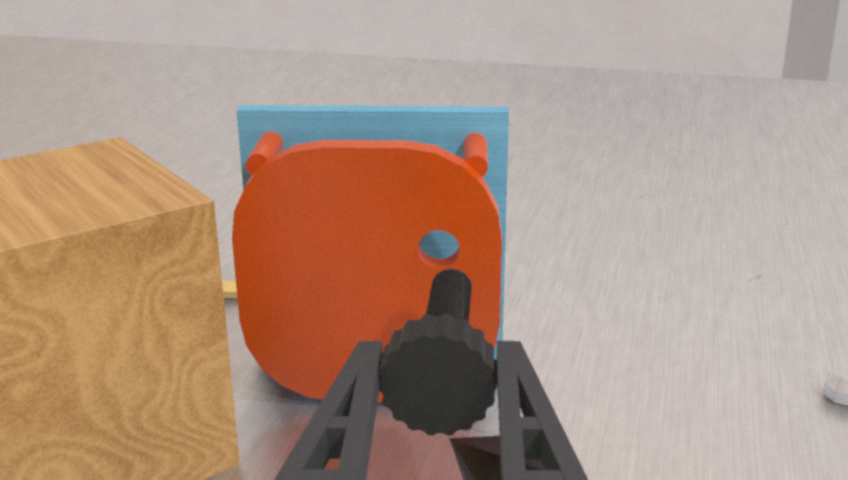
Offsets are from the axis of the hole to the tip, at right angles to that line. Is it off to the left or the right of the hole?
right

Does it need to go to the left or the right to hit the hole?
left

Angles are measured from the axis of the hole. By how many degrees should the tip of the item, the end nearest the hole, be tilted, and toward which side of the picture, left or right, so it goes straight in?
3° to the left

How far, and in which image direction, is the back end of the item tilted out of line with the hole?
3° to the left

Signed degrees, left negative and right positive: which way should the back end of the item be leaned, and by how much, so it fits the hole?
+3°

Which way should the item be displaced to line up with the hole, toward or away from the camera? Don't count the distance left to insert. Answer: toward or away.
toward

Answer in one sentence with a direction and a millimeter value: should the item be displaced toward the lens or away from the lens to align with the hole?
It should be displaced 1.8 mm toward the lens.

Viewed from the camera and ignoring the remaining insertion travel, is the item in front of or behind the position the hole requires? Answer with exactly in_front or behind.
behind
